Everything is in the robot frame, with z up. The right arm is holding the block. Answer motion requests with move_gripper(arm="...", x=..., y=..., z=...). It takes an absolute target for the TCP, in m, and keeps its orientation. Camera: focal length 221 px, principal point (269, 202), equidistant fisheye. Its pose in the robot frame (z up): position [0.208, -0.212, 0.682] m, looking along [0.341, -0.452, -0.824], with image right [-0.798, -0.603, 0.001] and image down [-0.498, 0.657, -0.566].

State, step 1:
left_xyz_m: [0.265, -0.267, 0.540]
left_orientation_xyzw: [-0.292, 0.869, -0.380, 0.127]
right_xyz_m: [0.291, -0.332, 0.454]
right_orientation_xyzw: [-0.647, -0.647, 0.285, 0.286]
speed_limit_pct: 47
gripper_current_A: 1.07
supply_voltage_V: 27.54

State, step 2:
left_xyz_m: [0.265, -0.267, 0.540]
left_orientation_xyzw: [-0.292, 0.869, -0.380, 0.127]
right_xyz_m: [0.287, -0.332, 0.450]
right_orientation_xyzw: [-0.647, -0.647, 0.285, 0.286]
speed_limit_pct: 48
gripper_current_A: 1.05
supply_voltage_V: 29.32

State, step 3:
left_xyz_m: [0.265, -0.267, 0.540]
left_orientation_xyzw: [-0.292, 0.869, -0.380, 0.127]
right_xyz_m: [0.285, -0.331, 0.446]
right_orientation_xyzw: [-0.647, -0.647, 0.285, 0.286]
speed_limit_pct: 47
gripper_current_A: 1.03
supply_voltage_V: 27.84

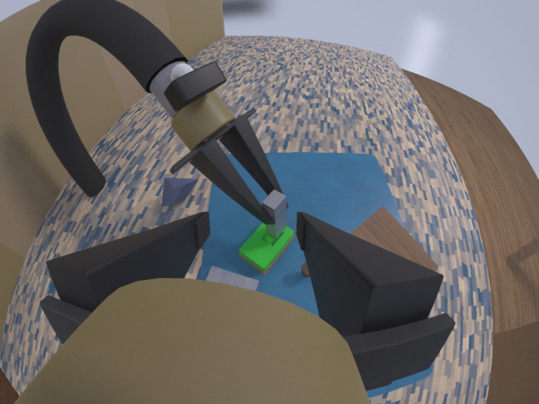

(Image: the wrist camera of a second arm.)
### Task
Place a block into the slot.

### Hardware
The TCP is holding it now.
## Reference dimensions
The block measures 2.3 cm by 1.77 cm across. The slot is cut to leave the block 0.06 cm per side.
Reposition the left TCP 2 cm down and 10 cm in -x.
move_gripper(arm="left", x=0.165, y=-0.267, z=0.520)

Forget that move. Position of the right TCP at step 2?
[0.287, -0.332, 0.450]

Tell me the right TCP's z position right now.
0.446 m

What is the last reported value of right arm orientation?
[-0.647, -0.647, 0.285, 0.286]
